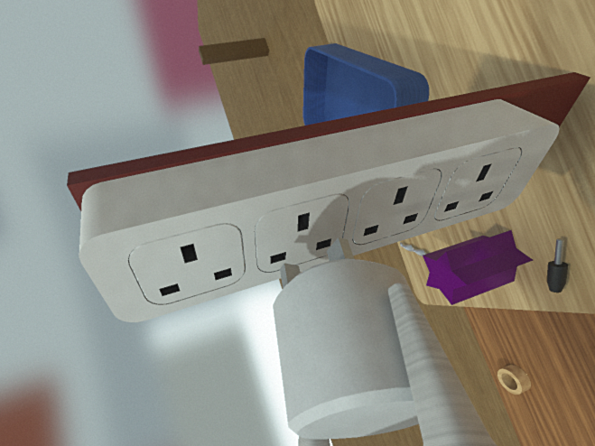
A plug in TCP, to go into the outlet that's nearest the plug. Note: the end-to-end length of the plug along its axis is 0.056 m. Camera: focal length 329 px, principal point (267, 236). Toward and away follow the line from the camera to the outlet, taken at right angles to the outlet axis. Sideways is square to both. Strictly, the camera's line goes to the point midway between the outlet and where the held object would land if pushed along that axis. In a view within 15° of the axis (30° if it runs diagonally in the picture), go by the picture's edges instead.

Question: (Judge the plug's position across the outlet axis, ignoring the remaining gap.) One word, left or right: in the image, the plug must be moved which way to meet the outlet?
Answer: left
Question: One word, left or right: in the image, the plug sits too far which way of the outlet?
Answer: right
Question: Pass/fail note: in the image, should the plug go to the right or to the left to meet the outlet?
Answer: To the left
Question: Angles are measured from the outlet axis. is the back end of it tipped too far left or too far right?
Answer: left
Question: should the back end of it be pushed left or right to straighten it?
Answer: right
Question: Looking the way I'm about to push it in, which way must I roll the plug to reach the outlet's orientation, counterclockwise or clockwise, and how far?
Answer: Counterclockwise, 24°.
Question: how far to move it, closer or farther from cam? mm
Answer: farther, 2.5 mm
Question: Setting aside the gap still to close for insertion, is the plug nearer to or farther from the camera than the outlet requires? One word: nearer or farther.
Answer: nearer
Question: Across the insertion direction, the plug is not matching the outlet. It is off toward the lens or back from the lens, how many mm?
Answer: Toward the lens, 2.5 mm.
